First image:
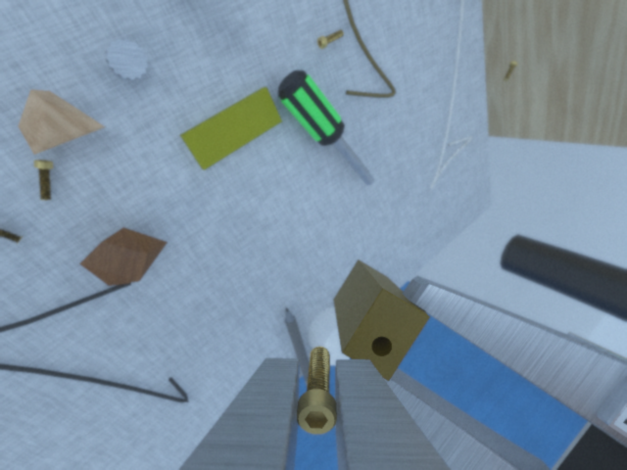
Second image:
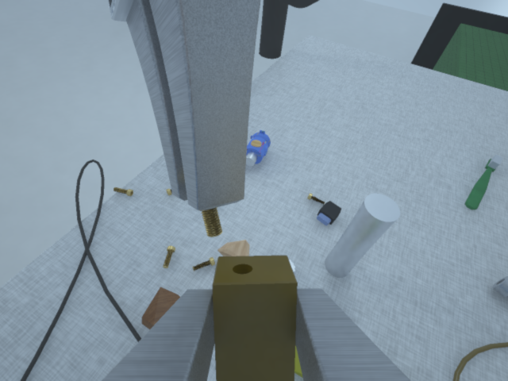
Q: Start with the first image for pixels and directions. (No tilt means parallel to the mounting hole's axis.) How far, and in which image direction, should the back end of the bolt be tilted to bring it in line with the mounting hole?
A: 5° to the right

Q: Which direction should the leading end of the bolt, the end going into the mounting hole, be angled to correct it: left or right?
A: left

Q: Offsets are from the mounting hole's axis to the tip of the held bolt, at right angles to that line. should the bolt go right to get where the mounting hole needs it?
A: yes

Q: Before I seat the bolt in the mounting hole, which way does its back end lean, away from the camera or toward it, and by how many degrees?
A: Away from the camera, by 10 degrees.

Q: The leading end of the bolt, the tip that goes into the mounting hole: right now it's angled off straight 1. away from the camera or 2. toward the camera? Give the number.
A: 2
